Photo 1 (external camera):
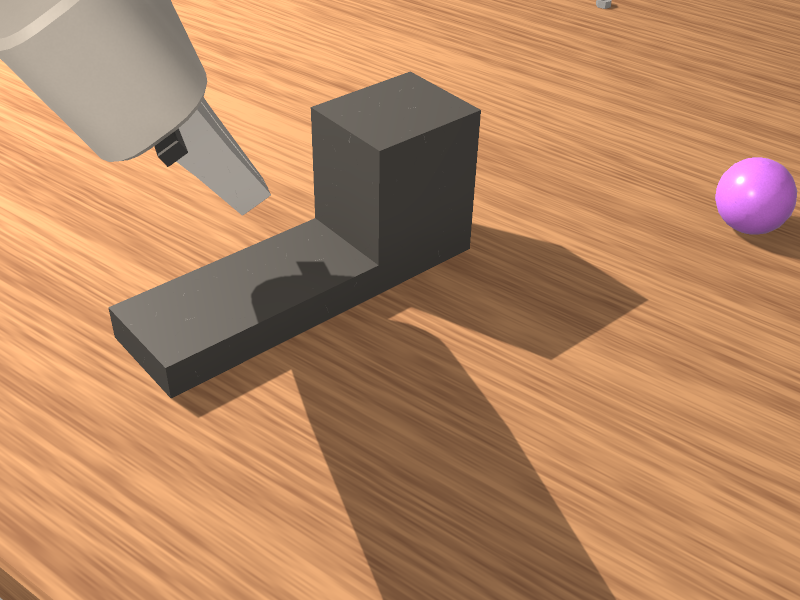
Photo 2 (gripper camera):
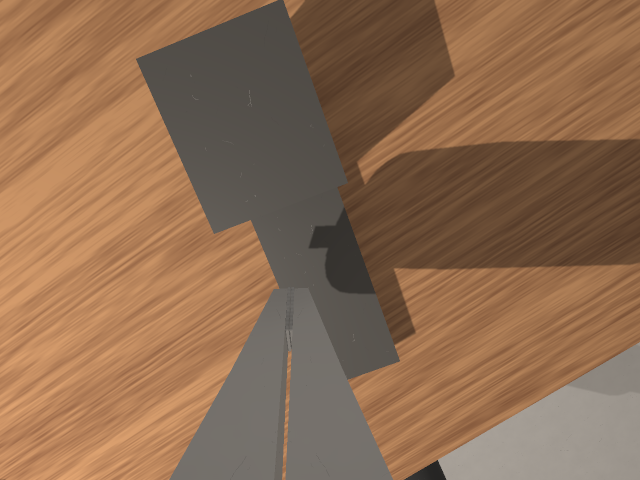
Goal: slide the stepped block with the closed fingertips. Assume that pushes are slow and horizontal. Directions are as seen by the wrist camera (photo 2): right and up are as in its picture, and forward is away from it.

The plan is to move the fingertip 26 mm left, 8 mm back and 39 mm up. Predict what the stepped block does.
It slides, and turns clockwise by about 15° (seen from above).
